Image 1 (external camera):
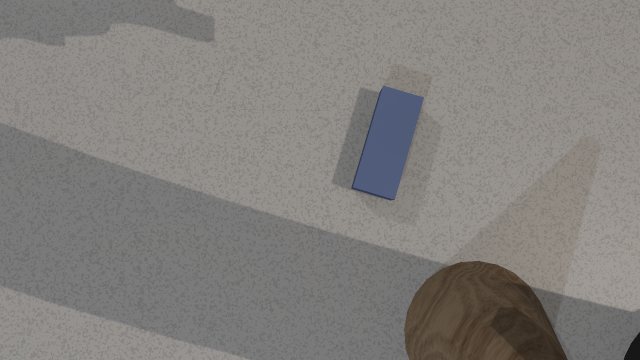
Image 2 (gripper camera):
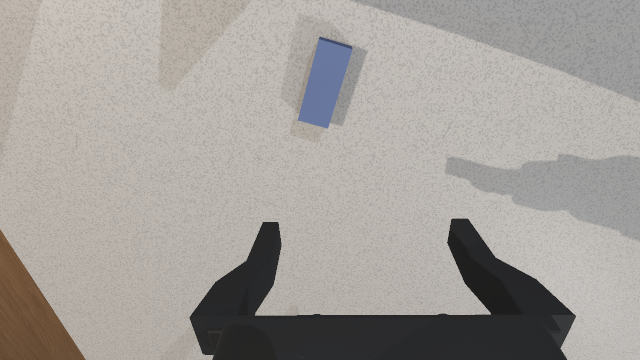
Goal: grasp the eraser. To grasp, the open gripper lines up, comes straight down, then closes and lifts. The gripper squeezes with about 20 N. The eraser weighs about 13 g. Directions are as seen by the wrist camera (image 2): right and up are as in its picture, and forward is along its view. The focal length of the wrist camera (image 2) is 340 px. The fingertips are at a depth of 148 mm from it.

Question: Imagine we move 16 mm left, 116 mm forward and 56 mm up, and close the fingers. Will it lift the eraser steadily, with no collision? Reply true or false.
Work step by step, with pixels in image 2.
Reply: Open fingertips: [276, 138] and [370, 135]
Their height above the table: 4 mm
Way in: clear.
Between the pads: nothing. They close 3 mm to the side of it.
Answer: false

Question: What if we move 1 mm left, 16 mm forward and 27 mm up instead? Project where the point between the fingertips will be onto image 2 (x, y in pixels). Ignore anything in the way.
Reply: [357, 172]

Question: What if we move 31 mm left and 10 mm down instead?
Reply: [291, 256]

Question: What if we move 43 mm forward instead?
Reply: [353, 220]

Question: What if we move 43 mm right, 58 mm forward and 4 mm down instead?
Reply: [422, 223]

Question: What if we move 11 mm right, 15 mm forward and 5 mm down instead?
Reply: [381, 237]

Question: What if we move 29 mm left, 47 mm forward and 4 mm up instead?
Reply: [302, 212]

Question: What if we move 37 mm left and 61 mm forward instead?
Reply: [291, 217]

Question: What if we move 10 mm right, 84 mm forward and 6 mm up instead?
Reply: [362, 204]
